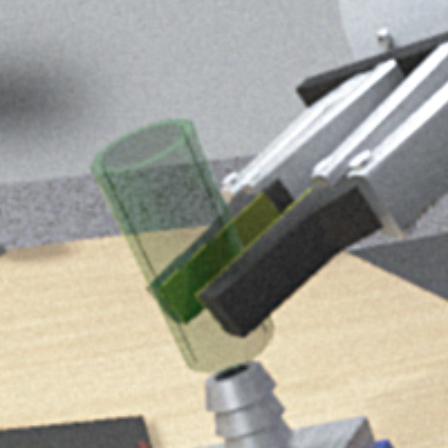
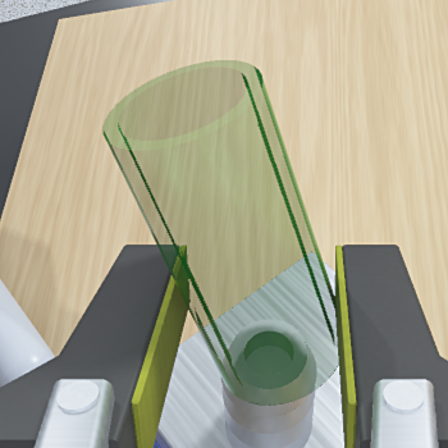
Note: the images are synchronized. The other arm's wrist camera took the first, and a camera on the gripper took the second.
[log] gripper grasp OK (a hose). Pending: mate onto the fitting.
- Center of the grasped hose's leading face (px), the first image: [229, 343]
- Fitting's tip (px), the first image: [232, 372]
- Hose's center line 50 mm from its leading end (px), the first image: [141, 145]
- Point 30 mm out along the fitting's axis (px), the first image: [186, 248]
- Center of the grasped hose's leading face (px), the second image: [282, 348]
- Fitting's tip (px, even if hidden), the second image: [268, 352]
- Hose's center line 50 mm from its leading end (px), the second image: [182, 101]
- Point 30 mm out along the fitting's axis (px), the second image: [268, 245]
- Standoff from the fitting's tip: 5.8 mm
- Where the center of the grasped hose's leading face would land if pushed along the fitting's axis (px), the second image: [282, 366]
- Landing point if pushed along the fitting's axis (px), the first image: [238, 366]
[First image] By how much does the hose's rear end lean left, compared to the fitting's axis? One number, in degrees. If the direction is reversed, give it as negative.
3
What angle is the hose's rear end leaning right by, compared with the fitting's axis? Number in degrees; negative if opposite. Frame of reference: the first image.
-3
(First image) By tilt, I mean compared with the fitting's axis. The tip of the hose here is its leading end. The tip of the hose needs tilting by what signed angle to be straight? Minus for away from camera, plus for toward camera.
+19°
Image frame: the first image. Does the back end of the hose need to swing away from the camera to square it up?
Yes
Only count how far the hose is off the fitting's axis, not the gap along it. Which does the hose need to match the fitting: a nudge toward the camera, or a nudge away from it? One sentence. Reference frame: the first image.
It needs a nudge toward the camera.
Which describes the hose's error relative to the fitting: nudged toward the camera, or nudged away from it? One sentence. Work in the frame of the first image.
It's nudged away from the camera.
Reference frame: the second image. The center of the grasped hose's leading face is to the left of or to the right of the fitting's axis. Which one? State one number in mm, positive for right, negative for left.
2.4
